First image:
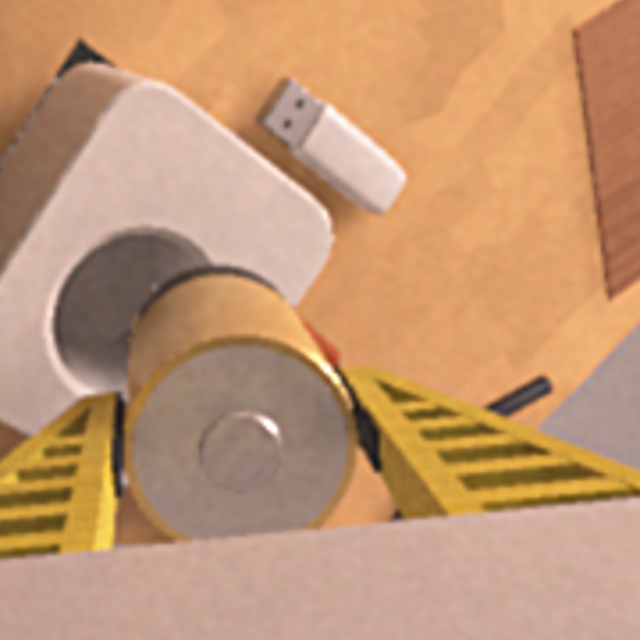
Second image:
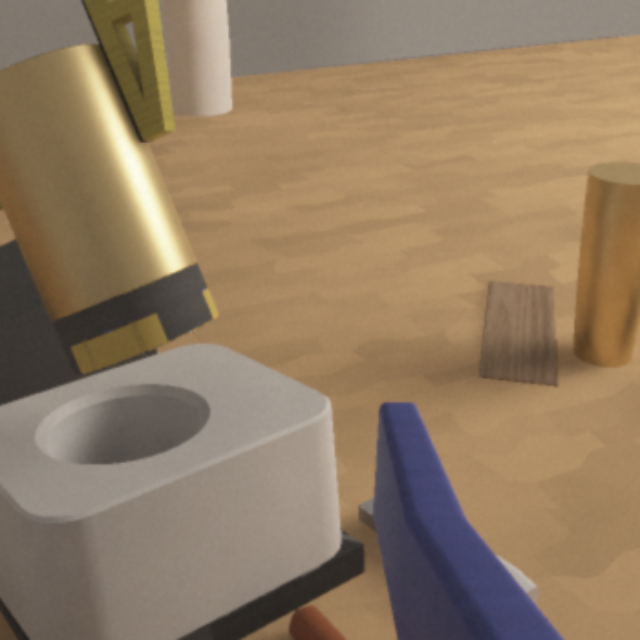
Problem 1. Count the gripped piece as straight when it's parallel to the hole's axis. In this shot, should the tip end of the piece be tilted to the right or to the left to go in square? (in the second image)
It should be tilted to the left.

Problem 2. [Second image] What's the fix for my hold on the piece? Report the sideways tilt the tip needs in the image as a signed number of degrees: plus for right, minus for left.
-14°

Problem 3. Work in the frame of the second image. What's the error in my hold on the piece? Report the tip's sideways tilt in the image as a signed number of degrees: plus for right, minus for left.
14°

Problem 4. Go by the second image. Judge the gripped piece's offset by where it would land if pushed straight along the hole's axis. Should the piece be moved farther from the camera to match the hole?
Yes

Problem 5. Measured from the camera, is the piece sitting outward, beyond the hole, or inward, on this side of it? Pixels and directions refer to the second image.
Inward

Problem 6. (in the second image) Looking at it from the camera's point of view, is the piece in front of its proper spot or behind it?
front

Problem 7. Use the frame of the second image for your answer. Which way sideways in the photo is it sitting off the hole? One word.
right

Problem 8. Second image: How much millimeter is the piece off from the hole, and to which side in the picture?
7.4 mm to the right

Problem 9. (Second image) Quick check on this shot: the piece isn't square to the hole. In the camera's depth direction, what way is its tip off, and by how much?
Toward the camera, 16°

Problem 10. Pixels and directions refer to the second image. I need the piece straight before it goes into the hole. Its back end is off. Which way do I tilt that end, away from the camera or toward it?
Toward the camera.

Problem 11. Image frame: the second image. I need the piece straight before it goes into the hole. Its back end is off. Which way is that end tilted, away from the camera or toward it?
Away from the camera.
